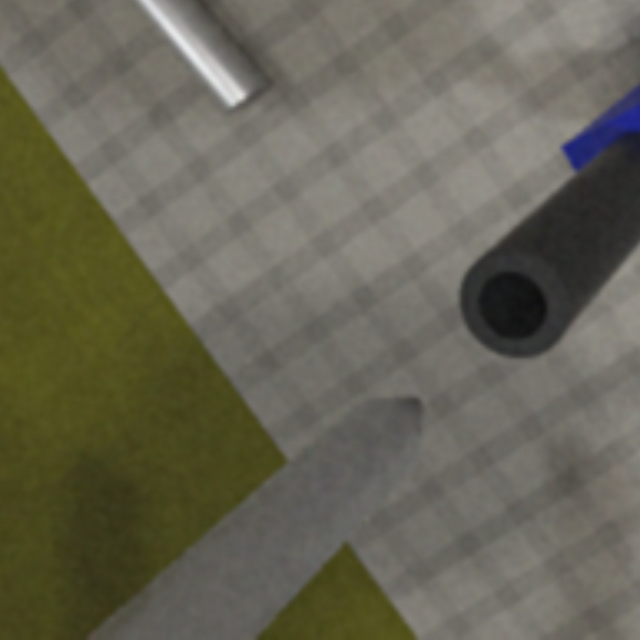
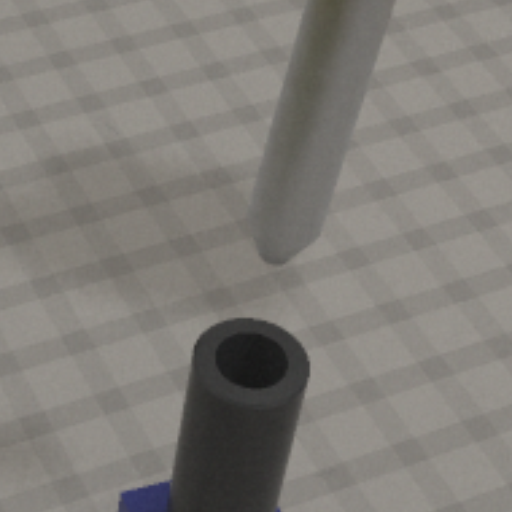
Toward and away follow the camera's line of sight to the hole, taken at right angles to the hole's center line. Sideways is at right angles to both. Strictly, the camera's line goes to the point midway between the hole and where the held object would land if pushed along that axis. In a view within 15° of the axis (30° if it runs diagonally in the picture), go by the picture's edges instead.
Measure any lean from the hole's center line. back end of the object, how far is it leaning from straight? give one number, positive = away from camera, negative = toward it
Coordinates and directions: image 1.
-7.2°
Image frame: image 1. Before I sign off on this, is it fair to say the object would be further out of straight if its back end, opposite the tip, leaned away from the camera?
No
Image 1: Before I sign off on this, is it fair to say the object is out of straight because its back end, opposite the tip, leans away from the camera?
No
